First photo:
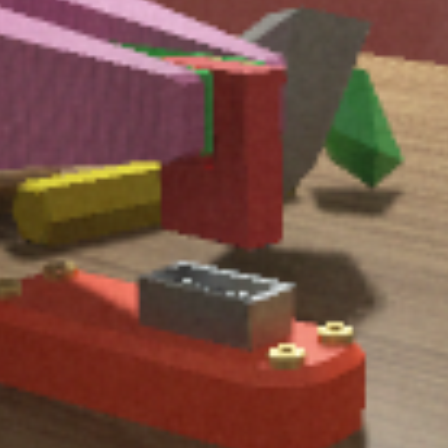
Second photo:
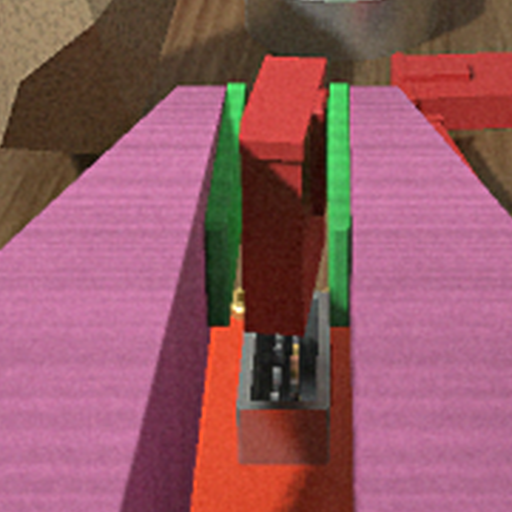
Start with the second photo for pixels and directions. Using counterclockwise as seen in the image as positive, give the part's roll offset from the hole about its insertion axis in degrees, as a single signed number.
-7
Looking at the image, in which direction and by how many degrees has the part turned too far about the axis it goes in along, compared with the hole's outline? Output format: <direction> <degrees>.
clockwise 7
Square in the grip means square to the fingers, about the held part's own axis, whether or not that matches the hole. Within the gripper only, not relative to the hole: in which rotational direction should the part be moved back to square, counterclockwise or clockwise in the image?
Counterclockwise
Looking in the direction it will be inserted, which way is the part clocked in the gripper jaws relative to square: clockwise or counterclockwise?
Clockwise
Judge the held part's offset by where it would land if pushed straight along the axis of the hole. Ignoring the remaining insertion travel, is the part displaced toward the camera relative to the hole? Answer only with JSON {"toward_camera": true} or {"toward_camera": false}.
{"toward_camera": false}
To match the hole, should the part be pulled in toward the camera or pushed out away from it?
Pulled in
